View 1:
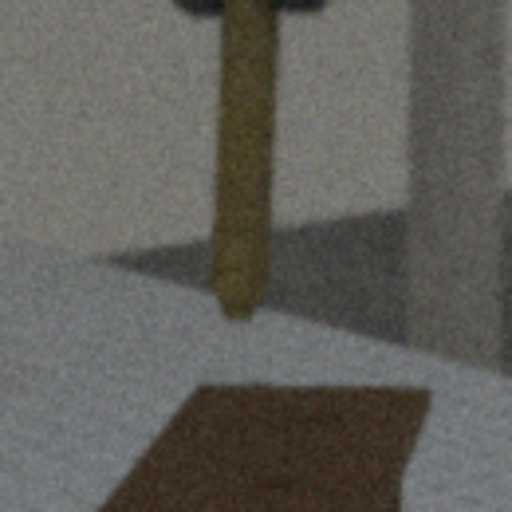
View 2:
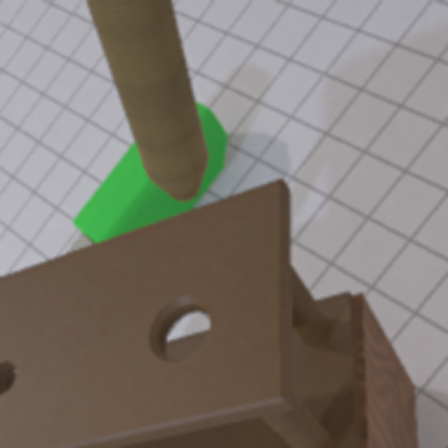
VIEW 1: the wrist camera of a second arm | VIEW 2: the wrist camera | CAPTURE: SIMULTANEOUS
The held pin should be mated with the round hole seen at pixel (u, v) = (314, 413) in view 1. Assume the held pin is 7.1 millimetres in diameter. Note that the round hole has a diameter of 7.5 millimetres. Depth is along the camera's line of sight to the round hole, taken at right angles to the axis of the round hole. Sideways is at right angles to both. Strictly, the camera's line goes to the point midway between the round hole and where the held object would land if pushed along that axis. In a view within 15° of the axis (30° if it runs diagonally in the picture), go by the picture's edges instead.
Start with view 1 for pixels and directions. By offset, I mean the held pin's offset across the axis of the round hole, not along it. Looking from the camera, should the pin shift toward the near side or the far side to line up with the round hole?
Near side
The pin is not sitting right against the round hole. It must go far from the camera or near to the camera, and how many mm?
Near to the camera, by 7.8 mm.
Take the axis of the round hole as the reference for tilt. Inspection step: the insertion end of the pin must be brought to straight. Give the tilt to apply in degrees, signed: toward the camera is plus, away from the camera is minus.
-18°
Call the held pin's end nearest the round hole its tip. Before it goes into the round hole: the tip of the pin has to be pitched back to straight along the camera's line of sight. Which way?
Away from the lens
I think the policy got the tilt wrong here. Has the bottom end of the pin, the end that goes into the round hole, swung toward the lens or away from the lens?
toward
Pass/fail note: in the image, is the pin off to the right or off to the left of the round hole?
Off to the left
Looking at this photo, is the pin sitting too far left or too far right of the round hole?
It's sitting too far left.
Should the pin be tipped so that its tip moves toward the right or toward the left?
Its tip should move toward the right.
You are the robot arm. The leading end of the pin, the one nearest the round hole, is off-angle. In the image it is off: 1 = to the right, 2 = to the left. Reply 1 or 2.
2
